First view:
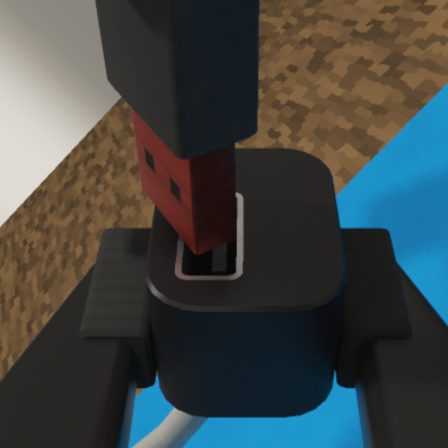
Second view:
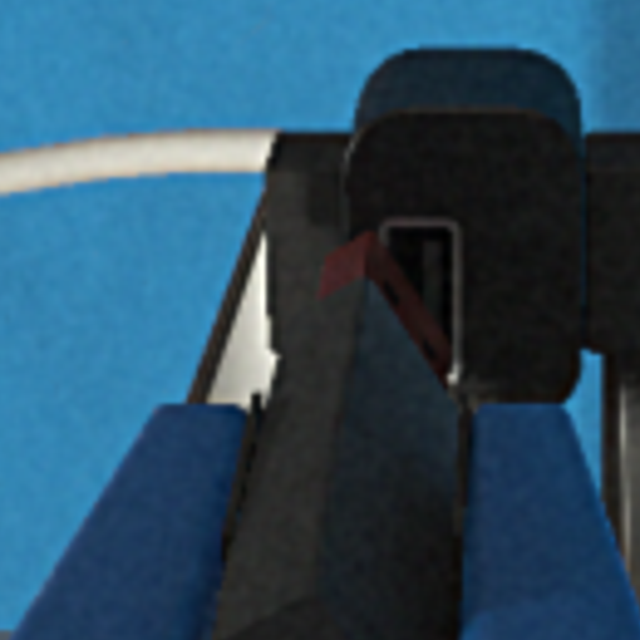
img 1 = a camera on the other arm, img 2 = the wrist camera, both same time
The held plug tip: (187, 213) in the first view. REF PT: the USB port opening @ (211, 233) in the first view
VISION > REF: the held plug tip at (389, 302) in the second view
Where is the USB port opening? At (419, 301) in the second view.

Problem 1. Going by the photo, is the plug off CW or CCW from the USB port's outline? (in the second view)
It's off 31° CCW.

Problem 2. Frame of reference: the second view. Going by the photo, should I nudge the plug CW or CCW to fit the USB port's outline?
Nudge it 31° CW.

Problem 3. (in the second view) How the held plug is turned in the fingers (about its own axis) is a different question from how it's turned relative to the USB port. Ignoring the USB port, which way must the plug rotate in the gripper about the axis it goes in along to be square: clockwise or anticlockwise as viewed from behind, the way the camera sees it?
clockwise

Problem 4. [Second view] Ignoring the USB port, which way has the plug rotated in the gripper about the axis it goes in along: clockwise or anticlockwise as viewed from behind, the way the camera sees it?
anticlockwise

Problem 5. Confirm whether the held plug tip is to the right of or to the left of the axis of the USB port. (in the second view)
Left

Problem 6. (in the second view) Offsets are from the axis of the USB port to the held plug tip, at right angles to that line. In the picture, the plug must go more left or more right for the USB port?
More right

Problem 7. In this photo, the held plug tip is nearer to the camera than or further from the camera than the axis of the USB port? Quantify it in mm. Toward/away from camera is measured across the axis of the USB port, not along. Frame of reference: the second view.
0 mm

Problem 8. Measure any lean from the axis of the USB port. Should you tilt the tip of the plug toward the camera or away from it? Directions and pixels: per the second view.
away

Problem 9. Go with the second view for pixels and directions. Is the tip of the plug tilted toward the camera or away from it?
toward
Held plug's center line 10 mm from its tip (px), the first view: (180, 128)
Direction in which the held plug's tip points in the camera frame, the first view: [0.00, 0.71, 0.70]
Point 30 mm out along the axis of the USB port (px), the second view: (396, 482)
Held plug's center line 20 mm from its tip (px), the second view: (370, 429)
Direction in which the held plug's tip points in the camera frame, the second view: [0.00, -0.22, 0.98]
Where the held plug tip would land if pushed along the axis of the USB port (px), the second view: (390, 292)
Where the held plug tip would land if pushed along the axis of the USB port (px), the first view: (188, 228)

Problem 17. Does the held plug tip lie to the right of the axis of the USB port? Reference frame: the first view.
No
